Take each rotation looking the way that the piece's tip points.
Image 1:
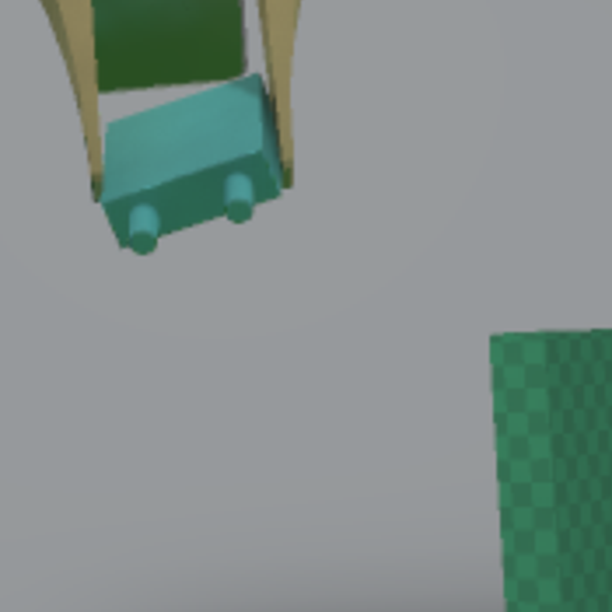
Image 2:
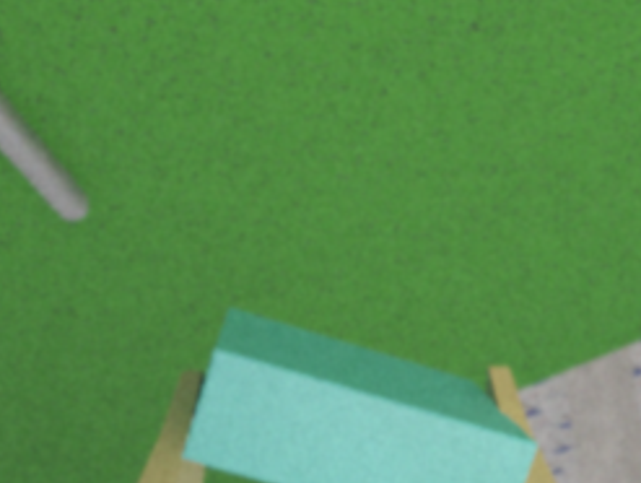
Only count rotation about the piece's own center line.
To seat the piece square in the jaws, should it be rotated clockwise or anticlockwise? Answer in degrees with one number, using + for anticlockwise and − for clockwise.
18.1
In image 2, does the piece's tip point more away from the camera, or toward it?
away
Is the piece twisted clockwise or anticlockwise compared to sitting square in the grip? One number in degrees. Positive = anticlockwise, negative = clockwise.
-18.1
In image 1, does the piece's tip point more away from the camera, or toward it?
toward
